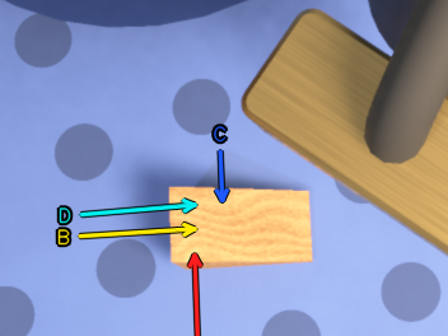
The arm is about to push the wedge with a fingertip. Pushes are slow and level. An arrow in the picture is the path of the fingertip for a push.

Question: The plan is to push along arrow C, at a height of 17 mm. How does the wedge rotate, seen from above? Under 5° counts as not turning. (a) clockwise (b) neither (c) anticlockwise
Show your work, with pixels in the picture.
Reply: The push goes from [220, 151] to [222, 200].
In the picture, it goes mostly down.
The center of mass is at [227, 228].
The push's line passes through the center of mass.
Pushing down, through the center of mass, slides it with almost no turn.
Answer: b
